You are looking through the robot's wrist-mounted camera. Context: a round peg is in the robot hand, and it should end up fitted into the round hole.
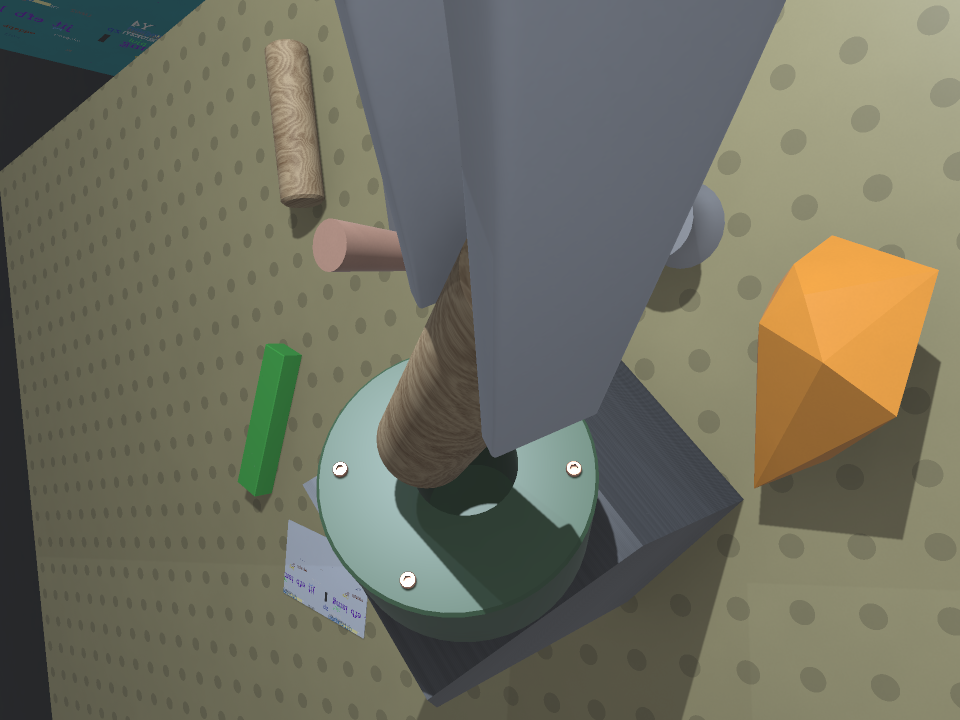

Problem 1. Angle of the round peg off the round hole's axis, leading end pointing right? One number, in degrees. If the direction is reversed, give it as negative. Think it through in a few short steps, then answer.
Leading end at (423, 442)
50 mm back along its center line: (465, 381)
If it were straight, that would be at (397, 360)
The difference has a component of 60.1 px right
At about 4.28 px/mm, that's 60.1 / 4.28 = 14.0 mm
Its back end leans asin(14.0 / 50) = 16° that way, so its leading end points left
Answer: -16

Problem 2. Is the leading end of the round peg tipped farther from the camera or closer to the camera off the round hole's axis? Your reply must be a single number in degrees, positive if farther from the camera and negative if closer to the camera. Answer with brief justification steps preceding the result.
Leading end at (423, 442)
50 mm back along its center line: (465, 381)
If it were straight, that would be at (397, 360)
The difference has a component of 32.3 px closer to the camera
At about 3.75 px/mm, that's 32.3 / 3.75 = 8.6 mm
Its back end leans asin(8.6 / 50) = 10° that way, so its leading end points farther from the camera
Answer: 10

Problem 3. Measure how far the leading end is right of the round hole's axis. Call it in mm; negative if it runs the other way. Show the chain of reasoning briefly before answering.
Leading end at (423, 442), round hole at (465, 463)
Gap along the axis ≈ 15.9 mm
Pushed straight in, it lands at (430, 461)
Its miss has a component of 33.2 px left
Scale that way ≈ 3.25 px/mm
Offset = 33.2 / 3.25 = 10.2 mm
Answer: -10.2

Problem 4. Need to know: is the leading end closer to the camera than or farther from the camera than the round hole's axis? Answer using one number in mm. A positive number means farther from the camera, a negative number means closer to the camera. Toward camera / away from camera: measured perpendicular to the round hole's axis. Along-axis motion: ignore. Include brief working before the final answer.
Leading end at (423, 442), round hole at (465, 463)
Gap along the axis ≈ 15.9 mm
Pushed straight in, it lands at (430, 461)
Its miss has a component of 11.2 px farther from the camera
Scale that way ≈ 3.03 px/mm
Offset = 11.2 / 3.03 = 3.7 mm
Answer: 3.7

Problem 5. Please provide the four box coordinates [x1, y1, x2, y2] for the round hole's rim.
[412, 415, 518, 515]

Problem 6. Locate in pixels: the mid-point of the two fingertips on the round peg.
(499, 347)

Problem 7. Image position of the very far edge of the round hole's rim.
(451, 417)

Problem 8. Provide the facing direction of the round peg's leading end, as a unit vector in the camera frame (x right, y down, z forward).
[-0.26, 0.38, 0.89]

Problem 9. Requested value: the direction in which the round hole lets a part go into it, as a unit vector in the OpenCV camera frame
[0.06, 0.48, 0.88]

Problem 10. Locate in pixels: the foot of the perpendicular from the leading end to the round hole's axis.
(460, 444)
